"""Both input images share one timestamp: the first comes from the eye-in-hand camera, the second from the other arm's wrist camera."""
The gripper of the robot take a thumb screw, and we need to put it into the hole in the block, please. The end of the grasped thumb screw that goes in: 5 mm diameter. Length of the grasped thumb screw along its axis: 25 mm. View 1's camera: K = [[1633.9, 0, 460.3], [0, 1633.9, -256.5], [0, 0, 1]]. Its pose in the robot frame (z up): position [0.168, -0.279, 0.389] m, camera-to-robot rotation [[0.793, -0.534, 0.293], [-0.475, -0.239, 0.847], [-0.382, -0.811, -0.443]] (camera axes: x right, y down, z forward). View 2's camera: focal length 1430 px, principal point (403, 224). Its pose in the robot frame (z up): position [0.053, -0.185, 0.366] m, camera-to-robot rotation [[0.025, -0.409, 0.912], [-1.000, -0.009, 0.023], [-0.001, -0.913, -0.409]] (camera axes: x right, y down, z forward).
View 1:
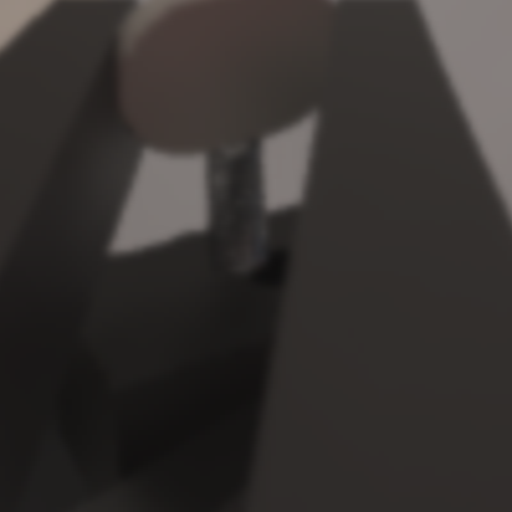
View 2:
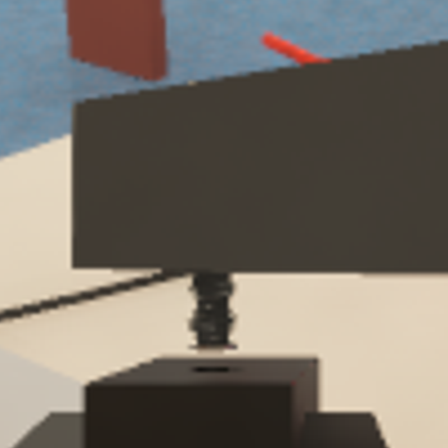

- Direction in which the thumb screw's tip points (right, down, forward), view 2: [0.00, 1.00, -0.03]
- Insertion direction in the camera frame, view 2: [0.00, 1.00, -0.03]
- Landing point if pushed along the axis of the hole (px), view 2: (212, 371)
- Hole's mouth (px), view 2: (215, 369)
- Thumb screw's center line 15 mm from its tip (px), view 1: (231, 96)
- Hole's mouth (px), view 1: (278, 267)

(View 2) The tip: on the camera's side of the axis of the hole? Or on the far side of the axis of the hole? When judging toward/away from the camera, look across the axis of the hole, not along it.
Camera's side
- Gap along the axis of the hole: 2.1 mm
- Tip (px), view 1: (238, 258)
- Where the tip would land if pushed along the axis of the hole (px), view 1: (239, 280)
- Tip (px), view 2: (212, 349)
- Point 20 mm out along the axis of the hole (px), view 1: (270, 53)
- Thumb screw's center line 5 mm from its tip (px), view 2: (212, 296)
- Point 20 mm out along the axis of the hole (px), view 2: (216, 162)
